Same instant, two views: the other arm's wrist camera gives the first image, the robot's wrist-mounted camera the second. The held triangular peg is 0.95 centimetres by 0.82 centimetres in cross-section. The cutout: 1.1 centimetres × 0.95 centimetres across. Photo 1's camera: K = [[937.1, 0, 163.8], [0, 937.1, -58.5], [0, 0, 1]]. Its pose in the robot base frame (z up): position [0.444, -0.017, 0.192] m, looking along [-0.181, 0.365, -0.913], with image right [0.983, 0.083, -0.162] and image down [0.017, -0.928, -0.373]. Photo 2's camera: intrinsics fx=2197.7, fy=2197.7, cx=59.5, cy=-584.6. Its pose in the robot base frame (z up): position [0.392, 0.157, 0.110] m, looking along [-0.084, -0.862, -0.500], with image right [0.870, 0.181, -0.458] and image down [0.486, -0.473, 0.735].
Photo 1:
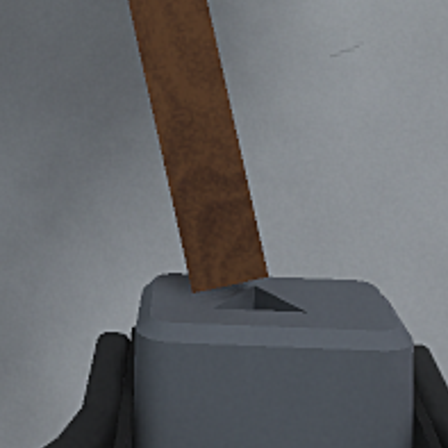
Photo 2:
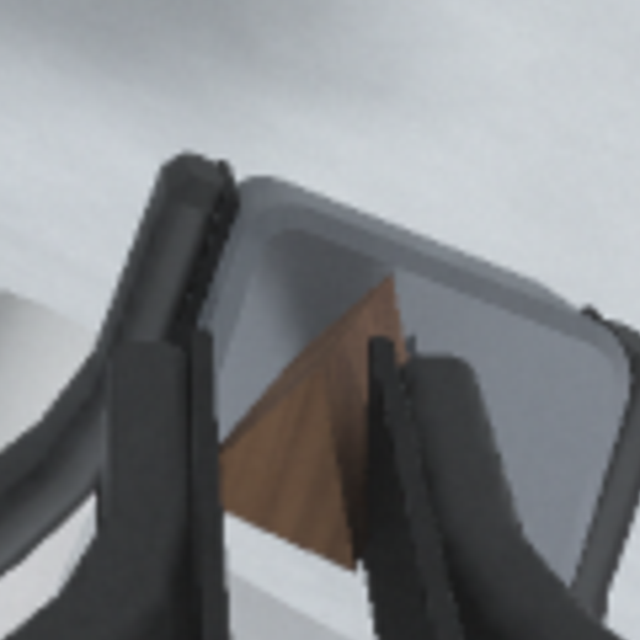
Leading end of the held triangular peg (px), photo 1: [229, 277]
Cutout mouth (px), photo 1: [257, 301]
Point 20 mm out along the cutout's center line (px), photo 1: [261, 132]
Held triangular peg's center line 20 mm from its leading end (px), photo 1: [194, 119]
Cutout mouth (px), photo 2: [386, 417]
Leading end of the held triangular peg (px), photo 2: [367, 345]
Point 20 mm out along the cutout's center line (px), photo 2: [438, 487]
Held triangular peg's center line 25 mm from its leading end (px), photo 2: [337, 393]
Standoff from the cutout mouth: 1.4 mm
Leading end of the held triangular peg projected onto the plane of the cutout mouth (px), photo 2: [364, 341]
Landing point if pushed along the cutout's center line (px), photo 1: [229, 289]
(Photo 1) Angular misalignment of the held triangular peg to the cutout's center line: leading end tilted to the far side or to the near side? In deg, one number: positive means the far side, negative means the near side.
+2
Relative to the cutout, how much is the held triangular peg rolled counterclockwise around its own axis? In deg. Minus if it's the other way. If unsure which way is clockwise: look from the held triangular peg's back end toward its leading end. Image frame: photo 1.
0
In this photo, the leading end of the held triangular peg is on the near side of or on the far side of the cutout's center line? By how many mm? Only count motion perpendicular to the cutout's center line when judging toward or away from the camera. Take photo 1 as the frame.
4.2 mm to the far side
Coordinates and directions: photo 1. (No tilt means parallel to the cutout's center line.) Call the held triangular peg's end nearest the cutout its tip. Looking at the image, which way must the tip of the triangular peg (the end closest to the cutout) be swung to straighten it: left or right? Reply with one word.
left
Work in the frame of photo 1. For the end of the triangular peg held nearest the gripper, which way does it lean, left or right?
left
